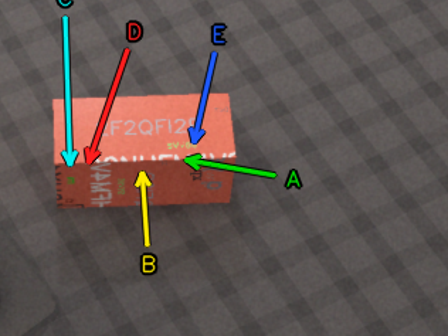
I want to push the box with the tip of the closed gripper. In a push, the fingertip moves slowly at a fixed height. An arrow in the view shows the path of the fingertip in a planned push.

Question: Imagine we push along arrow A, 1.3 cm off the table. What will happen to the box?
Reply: It slides along with almost no turn.

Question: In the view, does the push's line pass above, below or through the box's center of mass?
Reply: Through it

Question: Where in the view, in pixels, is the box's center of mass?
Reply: (142, 151)

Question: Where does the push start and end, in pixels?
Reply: From (274, 175) to (187, 160)
